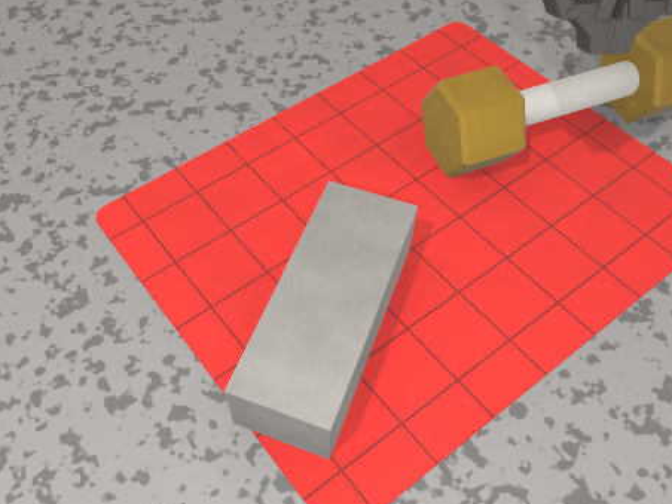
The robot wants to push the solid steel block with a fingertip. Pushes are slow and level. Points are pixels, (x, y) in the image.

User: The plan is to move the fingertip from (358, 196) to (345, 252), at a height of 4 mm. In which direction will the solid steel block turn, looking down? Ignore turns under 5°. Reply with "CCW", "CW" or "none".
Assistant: none
